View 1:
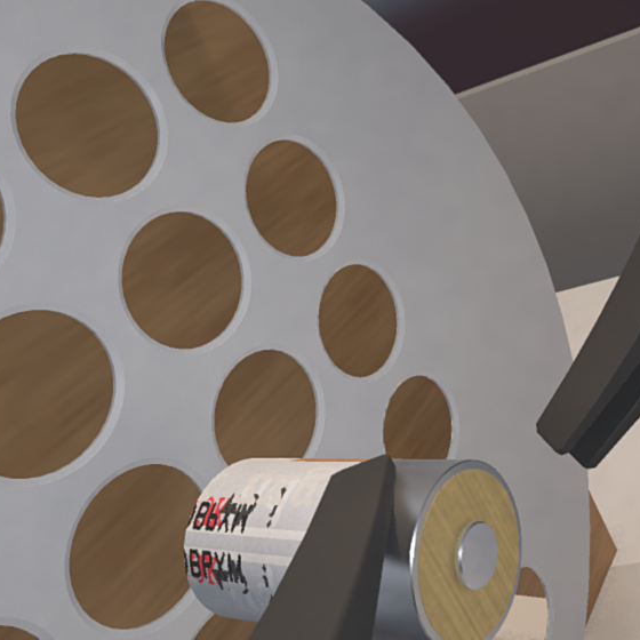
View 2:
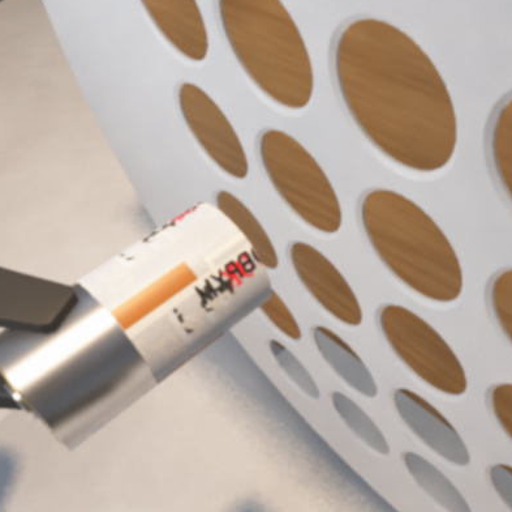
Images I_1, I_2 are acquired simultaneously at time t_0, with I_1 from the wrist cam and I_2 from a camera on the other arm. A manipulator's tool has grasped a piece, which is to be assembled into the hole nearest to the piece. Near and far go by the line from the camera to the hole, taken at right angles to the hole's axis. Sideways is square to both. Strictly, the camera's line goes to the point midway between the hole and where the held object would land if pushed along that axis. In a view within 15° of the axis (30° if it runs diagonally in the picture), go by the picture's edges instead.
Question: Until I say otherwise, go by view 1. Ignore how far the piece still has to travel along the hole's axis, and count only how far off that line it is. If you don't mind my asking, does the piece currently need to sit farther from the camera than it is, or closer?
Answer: closer
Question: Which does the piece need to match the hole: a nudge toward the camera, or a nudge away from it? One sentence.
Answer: It needs a nudge toward the camera.
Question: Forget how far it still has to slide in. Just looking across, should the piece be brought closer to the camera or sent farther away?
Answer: closer
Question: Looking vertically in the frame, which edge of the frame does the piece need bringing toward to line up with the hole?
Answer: The bottom edge
